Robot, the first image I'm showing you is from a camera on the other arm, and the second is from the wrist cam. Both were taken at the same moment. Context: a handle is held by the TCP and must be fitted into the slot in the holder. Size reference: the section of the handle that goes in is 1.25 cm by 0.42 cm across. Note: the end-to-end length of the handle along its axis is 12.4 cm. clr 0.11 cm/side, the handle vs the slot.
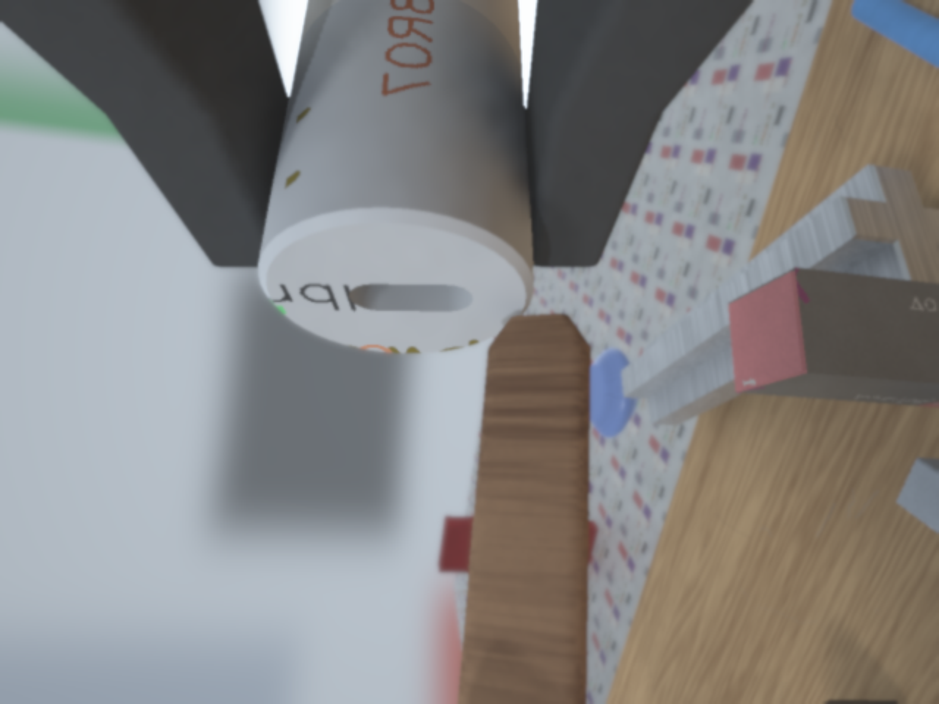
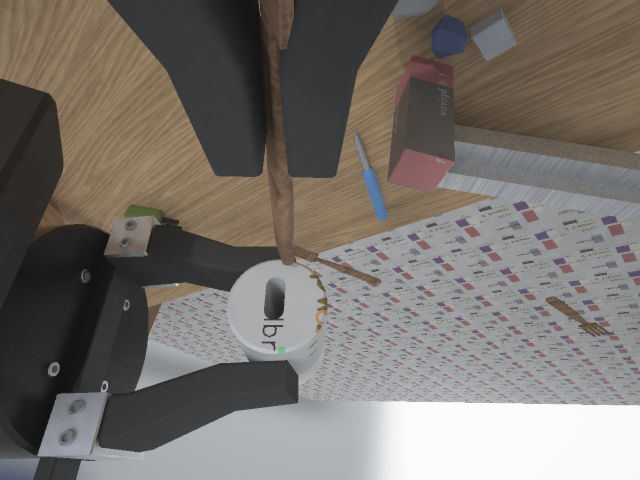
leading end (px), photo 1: (539, 318)
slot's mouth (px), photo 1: (411, 298)
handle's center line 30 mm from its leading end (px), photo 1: (526, 580)
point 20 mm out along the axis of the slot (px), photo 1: (402, 464)
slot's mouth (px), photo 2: (274, 297)
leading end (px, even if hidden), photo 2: (284, 253)
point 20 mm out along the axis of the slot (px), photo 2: (268, 269)
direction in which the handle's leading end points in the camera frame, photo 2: [-0.06, 0.45, 0.89]
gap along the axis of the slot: 0.1 cm
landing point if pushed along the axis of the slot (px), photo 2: (285, 255)
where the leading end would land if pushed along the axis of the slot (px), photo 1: (539, 309)

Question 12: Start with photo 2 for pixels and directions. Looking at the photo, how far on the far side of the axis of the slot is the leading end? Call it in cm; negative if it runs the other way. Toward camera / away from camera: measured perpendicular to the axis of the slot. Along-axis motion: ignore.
1.5

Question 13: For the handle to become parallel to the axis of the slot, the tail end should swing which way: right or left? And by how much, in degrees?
left, 1.4 deg

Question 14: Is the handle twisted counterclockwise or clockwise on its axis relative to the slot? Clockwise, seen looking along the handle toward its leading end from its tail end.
counterclockwise

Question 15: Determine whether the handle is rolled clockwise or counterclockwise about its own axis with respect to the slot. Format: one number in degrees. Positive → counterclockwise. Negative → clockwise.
19.1

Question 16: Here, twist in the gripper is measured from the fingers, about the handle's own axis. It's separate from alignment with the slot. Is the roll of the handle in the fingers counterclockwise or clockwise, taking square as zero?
counterclockwise

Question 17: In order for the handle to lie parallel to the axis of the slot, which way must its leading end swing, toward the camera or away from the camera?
toward

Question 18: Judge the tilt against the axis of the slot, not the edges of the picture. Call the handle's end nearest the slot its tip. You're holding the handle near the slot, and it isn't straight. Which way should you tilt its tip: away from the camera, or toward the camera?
toward

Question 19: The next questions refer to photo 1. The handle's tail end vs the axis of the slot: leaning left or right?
left

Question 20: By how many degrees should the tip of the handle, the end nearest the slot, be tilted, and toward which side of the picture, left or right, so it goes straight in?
5.1° to the left
